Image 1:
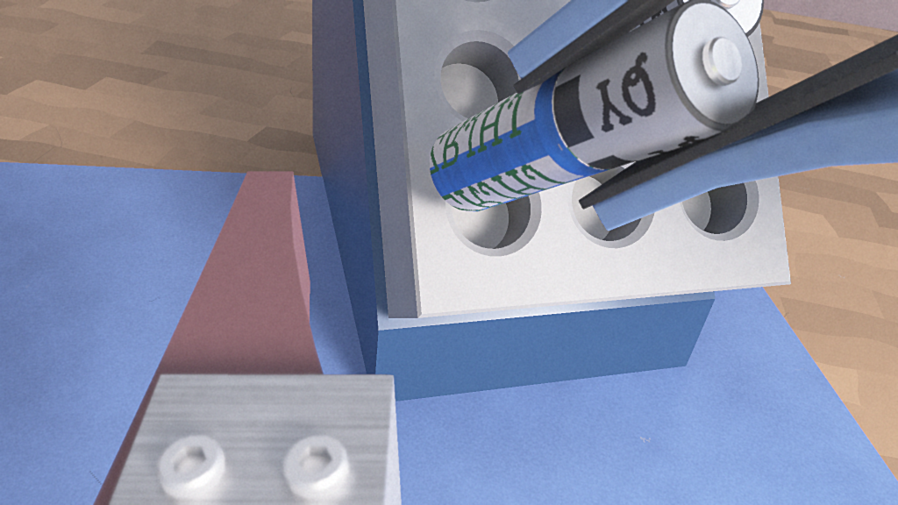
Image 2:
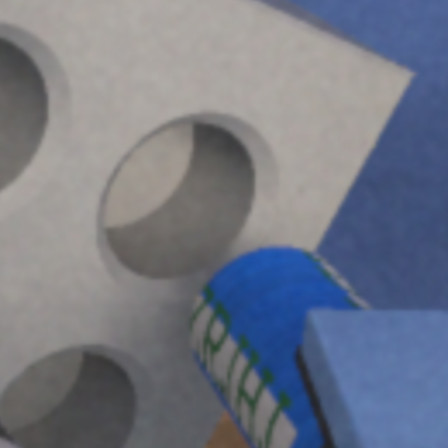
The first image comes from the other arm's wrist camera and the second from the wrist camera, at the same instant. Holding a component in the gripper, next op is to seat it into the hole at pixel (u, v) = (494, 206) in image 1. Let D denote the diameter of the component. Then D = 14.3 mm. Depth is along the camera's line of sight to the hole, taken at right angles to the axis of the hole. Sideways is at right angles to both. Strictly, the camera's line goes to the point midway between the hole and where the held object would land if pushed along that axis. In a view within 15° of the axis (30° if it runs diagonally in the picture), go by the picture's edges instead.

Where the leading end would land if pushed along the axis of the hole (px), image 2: (222, 281)
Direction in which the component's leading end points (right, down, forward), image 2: [-0.12, -0.40, 0.91]

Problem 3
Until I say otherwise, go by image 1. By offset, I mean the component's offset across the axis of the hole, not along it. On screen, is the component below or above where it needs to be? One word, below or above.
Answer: above

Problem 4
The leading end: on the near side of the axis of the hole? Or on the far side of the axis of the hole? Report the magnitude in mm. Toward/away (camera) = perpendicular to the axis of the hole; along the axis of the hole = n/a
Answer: 4.2 mm to the near side

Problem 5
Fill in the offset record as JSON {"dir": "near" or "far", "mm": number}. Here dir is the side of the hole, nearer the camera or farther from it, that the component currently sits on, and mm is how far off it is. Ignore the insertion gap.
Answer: {"dir": "near", "mm": 4.2}

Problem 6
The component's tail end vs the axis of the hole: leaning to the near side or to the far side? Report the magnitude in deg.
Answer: 14° to the far side

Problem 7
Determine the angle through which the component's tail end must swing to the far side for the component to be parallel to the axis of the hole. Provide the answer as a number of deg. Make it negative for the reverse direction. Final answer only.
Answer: -14
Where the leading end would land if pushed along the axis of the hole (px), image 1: (453, 179)
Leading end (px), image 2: (269, 322)
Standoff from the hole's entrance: 8.3 mm
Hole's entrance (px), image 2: (189, 209)
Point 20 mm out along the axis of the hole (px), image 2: (308, 309)
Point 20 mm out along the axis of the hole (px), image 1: (537, 185)
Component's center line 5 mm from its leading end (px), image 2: (286, 344)
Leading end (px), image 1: (466, 169)
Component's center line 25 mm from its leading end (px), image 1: (563, 128)
